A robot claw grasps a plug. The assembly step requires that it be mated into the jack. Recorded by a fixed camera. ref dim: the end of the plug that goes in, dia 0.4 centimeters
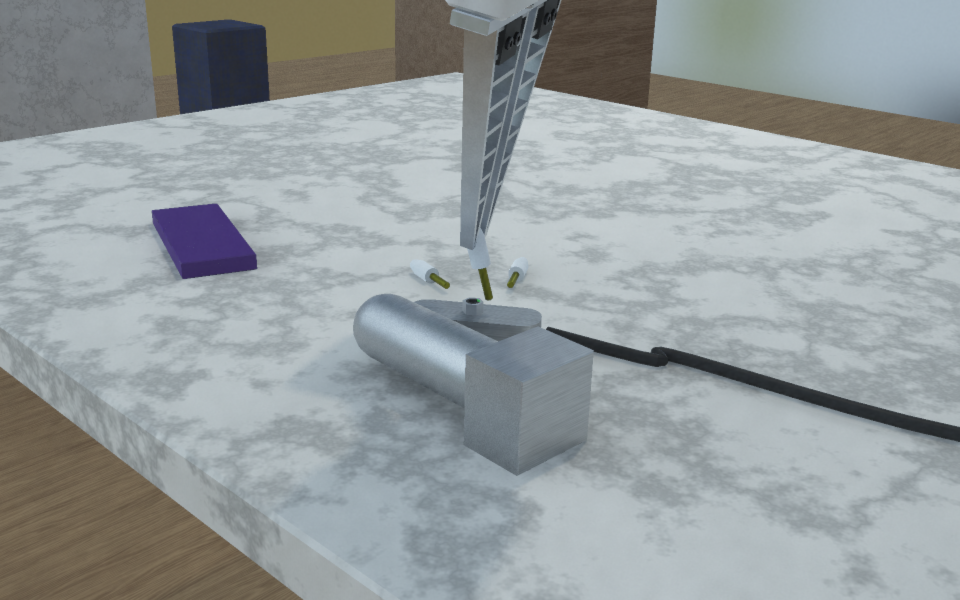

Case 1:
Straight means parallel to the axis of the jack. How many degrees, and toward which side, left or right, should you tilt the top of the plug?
14.1 degrees, right
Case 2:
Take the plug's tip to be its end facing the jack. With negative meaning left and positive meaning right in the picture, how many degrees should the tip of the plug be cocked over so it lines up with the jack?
-14.1°
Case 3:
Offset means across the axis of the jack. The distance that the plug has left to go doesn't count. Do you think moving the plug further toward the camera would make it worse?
Yes
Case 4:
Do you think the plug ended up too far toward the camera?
Yes
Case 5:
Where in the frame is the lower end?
(489, 299)
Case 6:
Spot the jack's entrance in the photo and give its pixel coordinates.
(473, 301)
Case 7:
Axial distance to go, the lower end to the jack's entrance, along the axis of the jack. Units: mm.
2.2 mm
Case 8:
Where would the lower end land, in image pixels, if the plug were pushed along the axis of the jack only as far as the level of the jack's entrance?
(489, 303)
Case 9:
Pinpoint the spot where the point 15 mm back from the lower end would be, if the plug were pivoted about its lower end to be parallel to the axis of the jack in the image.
(490, 270)
